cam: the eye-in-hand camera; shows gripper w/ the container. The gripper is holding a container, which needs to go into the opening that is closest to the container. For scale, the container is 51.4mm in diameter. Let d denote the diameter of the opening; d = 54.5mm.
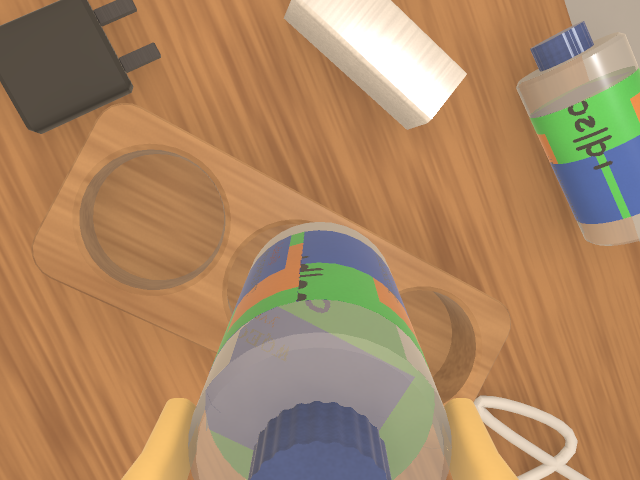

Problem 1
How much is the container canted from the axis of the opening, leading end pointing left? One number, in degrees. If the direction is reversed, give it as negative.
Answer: -11.1

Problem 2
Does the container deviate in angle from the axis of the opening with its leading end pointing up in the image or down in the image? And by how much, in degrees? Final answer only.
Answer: 10.3° up

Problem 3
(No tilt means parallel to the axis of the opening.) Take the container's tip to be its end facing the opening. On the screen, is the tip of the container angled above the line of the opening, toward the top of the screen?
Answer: Yes

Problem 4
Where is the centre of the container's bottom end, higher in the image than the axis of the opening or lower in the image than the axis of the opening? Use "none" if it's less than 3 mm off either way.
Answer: higher

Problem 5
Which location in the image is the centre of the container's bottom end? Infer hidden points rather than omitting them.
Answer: (319, 291)

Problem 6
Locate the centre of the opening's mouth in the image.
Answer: (294, 290)

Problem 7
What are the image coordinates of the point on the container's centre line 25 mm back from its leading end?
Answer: (319, 319)

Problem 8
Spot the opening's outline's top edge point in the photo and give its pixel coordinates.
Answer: (294, 224)

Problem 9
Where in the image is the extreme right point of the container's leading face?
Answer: (386, 293)

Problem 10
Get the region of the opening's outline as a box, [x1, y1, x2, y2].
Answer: [227, 224, 358, 356]

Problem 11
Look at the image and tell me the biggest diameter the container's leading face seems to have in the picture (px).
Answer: 133

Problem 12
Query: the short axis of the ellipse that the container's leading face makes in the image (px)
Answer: 125

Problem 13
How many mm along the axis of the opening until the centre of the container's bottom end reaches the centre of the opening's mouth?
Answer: Unclear from nearly end-on: probably 19 to 42 mm. A side view would help.

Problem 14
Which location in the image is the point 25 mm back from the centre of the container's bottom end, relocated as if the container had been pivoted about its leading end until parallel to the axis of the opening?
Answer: (335, 305)

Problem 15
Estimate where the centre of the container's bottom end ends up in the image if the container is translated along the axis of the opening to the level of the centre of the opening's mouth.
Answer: (305, 278)
